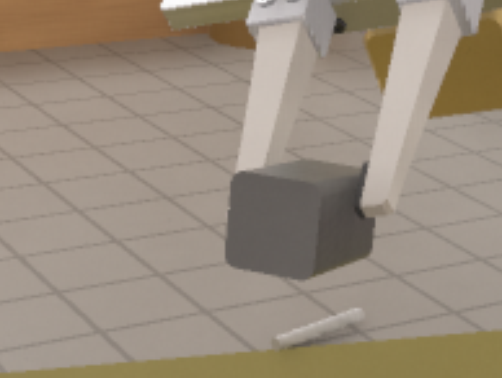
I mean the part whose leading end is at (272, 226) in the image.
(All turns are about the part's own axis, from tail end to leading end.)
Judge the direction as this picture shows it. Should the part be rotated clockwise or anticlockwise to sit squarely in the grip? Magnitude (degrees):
15° anticlockwise

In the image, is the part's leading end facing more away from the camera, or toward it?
toward
